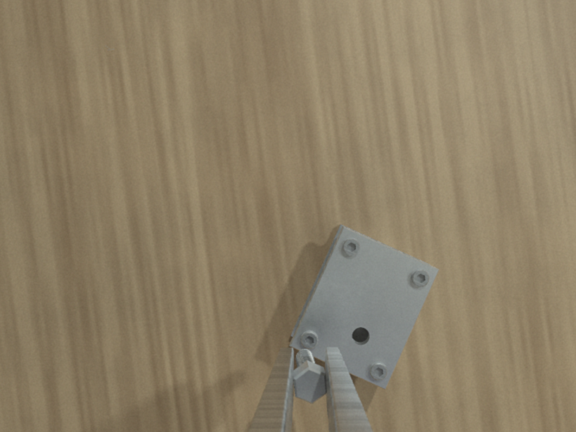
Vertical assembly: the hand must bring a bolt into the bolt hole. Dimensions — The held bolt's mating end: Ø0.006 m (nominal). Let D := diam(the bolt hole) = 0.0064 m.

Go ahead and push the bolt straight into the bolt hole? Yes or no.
No. Tilt the bolt's rear end 5° to the left, pivoting on its tip. Shift the bolt 20.6 mm to the right. Then guide it straight in.
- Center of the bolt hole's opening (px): (360, 336)
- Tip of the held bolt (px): (304, 357)
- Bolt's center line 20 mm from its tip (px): (309, 382)
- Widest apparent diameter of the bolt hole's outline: 18 px
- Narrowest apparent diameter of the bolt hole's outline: 18 px
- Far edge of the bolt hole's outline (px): (362, 344)
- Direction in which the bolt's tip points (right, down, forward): [-0.08, 0.01, 1.00]
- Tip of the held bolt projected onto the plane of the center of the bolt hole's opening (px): (304, 346)
